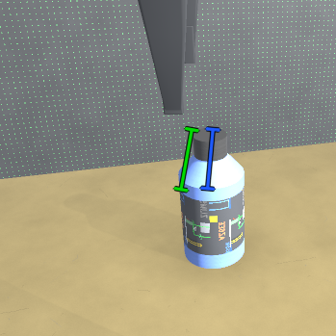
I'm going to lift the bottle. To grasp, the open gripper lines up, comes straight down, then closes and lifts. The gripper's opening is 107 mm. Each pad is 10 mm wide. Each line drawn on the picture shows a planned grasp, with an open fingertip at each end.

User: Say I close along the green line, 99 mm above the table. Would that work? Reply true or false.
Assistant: false
